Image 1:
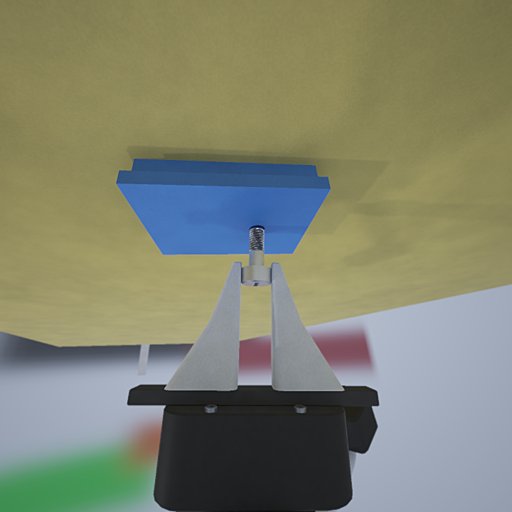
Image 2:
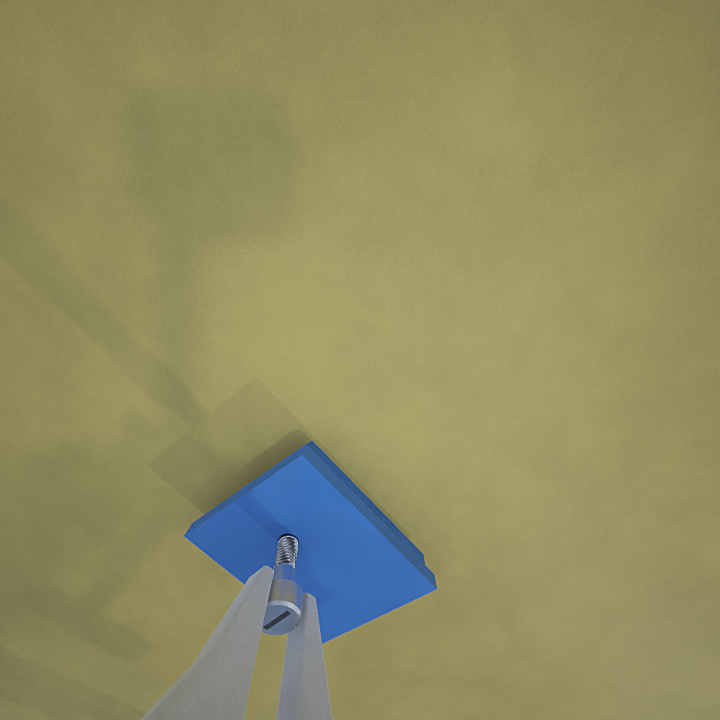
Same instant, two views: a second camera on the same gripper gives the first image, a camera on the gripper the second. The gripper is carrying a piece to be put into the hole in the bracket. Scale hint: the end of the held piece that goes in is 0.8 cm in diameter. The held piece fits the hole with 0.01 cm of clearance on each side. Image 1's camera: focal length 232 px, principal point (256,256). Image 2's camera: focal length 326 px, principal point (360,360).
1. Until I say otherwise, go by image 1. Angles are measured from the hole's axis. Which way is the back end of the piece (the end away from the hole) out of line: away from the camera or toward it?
Away from the camera
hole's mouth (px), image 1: (257,229)
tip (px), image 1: (256,230)
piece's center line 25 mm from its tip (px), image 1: (256,276)
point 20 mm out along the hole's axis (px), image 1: (259,264)
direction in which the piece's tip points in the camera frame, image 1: [0.01, -0.96, 0.29]
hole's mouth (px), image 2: (288,541)
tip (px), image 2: (288,542)
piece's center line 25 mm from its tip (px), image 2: (278,607)
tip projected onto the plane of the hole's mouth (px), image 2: (288,541)
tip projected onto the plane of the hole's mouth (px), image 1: (256,229)
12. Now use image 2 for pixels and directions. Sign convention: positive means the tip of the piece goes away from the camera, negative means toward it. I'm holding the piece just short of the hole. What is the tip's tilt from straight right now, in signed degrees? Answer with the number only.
4
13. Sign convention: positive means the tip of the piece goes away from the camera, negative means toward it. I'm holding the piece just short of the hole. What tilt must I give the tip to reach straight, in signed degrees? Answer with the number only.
-4
